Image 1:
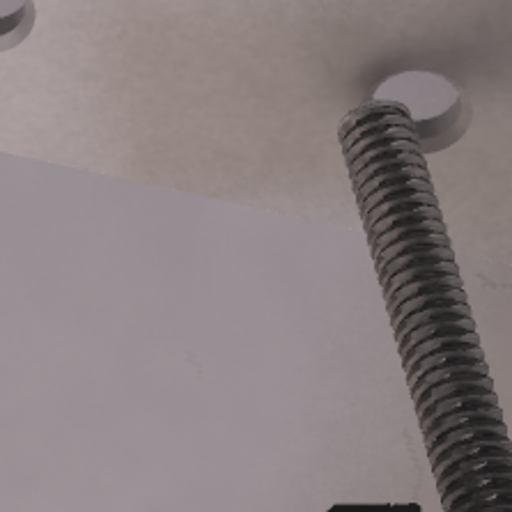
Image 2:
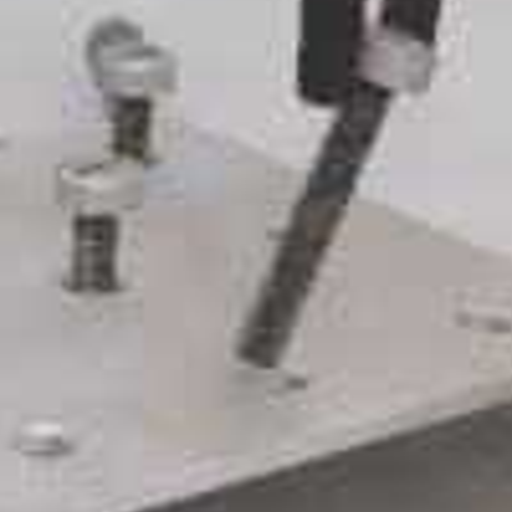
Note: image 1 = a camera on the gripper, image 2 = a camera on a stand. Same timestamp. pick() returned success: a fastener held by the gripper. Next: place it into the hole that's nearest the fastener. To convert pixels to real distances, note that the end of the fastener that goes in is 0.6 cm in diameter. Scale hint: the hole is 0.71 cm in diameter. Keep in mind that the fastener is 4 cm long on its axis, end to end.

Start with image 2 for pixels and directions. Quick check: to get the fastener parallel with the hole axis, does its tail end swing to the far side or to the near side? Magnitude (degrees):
near side, 6.3°
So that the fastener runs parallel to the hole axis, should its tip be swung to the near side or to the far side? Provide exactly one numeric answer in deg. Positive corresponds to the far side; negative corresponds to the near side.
6.3
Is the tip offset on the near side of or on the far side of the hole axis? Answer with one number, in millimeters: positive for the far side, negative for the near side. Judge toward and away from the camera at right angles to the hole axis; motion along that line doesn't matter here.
-2
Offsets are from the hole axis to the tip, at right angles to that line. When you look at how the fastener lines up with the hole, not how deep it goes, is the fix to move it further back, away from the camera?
Yes
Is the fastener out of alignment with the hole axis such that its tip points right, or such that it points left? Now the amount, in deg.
left, 17.2°
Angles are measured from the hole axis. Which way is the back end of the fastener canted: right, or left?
It's canted right.
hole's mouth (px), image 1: (416,113)
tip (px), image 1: (373,121)
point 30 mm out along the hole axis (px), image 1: (422,413)
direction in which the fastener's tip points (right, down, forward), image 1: [-0.24, -0.83, 0.51]
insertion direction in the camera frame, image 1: [-0.01, -0.71, 0.70]
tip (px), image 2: (253,361)
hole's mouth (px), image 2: (276,376)
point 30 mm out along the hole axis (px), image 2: (300,129)
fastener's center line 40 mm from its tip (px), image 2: (392,39)
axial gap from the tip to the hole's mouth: 3 mm
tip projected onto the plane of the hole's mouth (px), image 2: (251,381)
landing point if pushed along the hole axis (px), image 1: (373,99)
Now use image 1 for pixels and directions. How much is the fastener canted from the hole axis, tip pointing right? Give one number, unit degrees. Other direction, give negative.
-13.3
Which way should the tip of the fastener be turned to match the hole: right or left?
Right
